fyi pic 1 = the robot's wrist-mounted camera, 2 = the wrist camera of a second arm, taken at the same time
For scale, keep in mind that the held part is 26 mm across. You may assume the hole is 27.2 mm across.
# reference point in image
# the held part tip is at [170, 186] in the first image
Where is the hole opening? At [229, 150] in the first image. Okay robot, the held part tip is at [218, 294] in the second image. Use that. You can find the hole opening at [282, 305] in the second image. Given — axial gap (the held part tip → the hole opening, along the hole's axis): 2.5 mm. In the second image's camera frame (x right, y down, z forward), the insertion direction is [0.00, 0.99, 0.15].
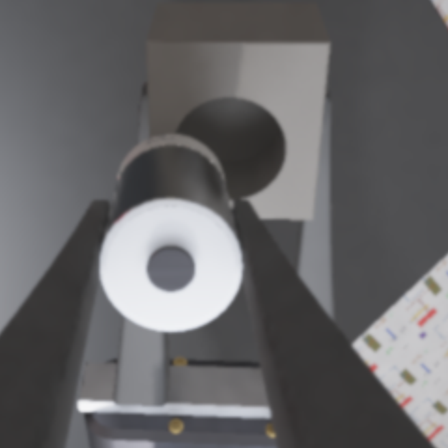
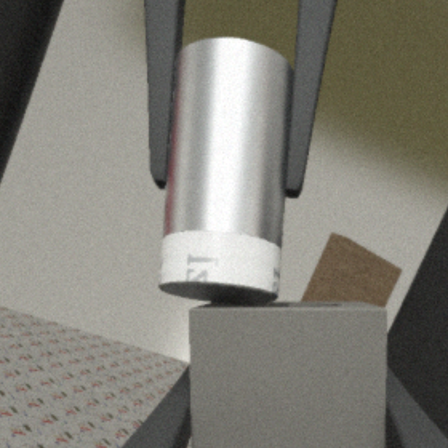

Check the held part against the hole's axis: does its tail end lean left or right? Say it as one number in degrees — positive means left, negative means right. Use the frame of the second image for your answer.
-5
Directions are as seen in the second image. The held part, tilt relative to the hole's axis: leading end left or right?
left
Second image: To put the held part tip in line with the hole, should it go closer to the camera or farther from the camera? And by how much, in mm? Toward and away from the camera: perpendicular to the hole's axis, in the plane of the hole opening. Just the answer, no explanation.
farther, 7.7 mm
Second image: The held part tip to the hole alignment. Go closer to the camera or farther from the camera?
farther
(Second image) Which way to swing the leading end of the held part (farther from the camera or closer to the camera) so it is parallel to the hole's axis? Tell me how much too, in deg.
farther, 11°
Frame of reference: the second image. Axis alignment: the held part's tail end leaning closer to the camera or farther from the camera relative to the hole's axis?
farther
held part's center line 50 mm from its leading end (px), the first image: [170, 267]
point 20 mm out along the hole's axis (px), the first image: [228, 190]
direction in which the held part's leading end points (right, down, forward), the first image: [0.00, -0.34, 0.94]
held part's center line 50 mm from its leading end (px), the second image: [235, 69]
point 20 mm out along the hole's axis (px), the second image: [282, 216]
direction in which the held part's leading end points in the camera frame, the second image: [-0.07, 1.00, -0.04]
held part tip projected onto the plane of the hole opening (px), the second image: [219, 306]
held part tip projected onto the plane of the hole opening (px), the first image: [171, 181]
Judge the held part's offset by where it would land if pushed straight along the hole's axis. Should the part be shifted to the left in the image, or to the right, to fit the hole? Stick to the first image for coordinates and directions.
It should be shifted to the right.
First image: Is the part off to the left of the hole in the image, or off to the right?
It's off to the left.
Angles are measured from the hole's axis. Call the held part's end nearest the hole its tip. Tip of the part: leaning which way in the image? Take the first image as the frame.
Left
